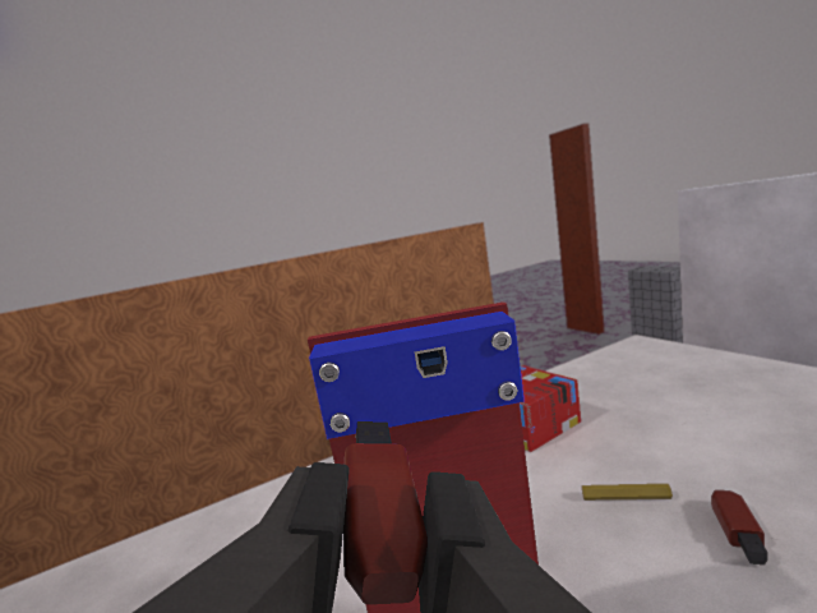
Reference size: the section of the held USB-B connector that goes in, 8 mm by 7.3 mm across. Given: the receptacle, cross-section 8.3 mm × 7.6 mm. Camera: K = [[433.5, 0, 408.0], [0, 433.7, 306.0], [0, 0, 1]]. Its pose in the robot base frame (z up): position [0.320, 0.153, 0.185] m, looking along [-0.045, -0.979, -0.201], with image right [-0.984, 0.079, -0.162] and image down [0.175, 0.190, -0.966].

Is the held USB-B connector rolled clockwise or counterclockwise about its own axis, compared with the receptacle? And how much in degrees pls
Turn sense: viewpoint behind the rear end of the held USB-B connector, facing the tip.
clockwise, 16°
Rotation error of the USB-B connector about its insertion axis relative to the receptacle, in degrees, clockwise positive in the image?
+16
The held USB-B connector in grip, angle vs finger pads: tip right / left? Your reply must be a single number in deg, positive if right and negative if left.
-7
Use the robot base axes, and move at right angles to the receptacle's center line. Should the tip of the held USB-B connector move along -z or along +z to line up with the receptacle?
+z
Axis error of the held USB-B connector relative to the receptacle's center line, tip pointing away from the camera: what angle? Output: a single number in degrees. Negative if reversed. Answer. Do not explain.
-6
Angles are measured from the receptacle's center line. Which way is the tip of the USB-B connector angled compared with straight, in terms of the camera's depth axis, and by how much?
Toward the camera, 6°
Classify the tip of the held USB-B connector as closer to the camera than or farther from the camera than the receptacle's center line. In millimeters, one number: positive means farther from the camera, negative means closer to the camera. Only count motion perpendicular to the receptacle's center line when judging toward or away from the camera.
7.5
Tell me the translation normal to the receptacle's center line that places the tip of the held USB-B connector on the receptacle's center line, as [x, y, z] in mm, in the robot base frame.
[-20.9, 0.0, 7.5]
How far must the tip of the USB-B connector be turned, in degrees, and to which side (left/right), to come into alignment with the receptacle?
3 degrees, right
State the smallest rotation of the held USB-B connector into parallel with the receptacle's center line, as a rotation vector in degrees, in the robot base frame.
[6, 0, -3]
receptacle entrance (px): [431, 362]
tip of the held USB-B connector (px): [371, 433]
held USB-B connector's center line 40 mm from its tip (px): [386, 560]
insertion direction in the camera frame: [-0.08, -0.19, 0.98]
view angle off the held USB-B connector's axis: 33°
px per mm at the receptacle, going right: 3.1
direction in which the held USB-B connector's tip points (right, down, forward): [-0.15, -0.29, 0.95]
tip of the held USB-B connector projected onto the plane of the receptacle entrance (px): [371, 396]
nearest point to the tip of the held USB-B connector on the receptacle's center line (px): [444, 392]
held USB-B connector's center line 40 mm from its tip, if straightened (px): [369, 542]
